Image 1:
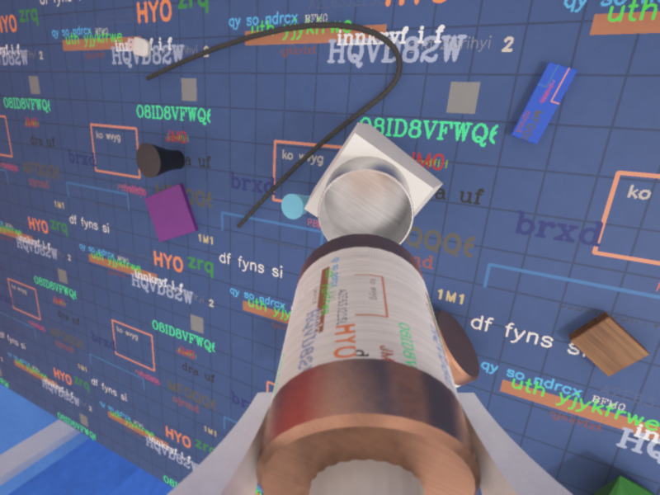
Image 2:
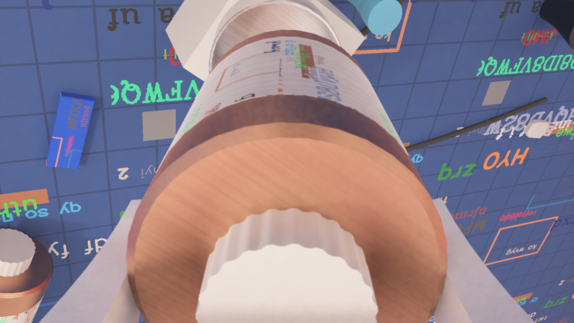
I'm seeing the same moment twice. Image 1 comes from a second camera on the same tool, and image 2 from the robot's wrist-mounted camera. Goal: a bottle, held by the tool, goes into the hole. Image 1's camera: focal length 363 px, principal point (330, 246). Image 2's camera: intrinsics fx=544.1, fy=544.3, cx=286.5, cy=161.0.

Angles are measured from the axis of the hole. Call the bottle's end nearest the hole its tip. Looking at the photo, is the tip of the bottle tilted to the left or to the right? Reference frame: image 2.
To the right.
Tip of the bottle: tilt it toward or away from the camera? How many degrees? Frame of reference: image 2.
Toward, 3°
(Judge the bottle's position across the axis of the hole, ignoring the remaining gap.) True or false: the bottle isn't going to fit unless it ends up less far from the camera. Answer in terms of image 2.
False
